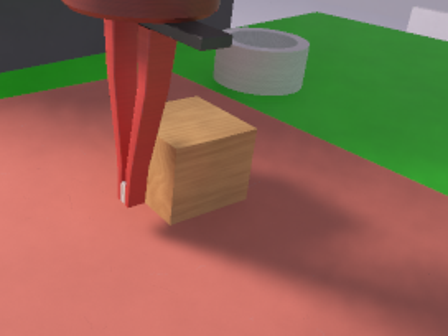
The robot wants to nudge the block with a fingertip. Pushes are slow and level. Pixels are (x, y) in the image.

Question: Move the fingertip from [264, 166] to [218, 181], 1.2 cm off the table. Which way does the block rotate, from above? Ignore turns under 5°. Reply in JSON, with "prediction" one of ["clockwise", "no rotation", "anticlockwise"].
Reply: {"prediction": "clockwise"}

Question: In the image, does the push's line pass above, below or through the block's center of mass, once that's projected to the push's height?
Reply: Below it

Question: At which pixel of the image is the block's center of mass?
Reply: [184, 155]

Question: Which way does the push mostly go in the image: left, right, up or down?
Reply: left
